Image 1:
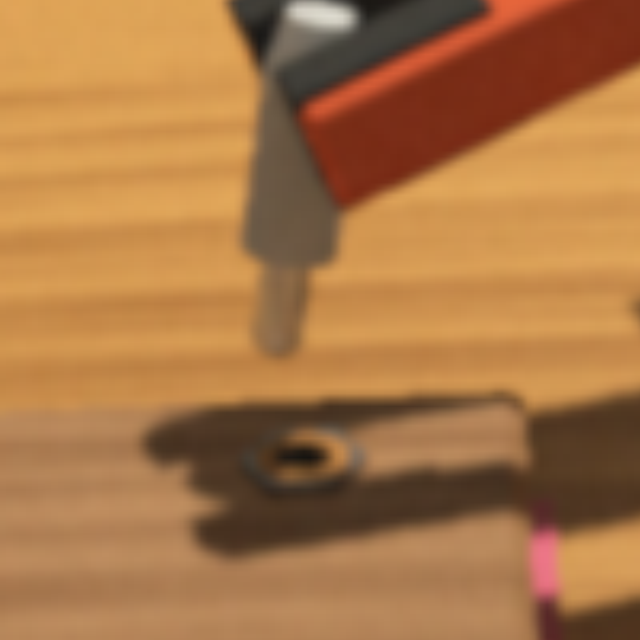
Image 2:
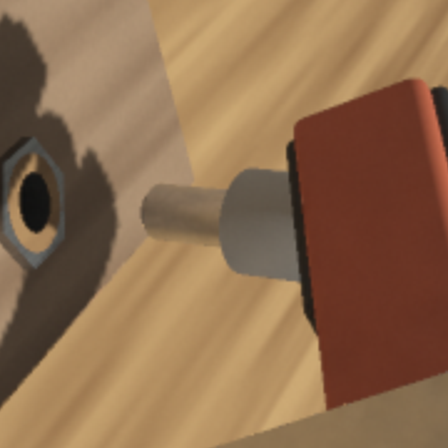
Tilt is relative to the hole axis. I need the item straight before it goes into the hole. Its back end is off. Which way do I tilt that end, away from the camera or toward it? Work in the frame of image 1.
Toward the camera.

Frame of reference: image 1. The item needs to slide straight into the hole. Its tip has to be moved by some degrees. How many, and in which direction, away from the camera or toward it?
3 degrees, away from the camera.

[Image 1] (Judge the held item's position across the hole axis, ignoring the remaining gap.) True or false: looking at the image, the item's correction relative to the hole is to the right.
True

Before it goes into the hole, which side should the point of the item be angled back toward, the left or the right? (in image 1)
It should be angled back toward the right.

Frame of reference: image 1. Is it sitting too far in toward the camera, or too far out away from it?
Too far out away from it
